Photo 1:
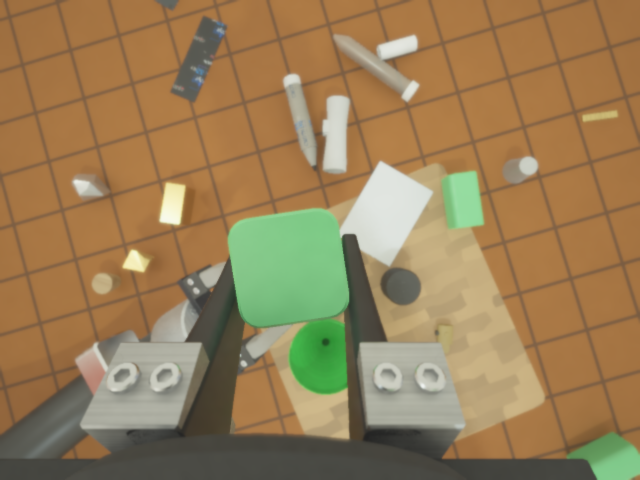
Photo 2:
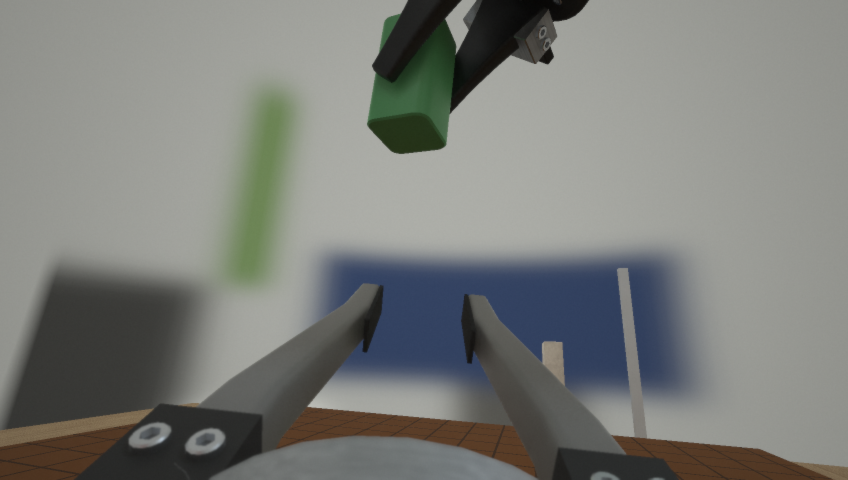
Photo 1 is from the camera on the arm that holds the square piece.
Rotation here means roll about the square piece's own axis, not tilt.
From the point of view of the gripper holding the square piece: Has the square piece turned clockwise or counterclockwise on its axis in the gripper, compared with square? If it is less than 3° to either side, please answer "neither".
counterclockwise
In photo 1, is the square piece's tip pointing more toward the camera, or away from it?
away
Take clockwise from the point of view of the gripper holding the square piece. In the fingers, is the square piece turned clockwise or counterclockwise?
counterclockwise
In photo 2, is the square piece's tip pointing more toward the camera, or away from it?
toward
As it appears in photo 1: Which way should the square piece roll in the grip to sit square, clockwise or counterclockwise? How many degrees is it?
8.6° clockwise
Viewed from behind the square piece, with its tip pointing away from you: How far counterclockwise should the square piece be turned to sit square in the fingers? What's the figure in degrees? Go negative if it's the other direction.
-8.6
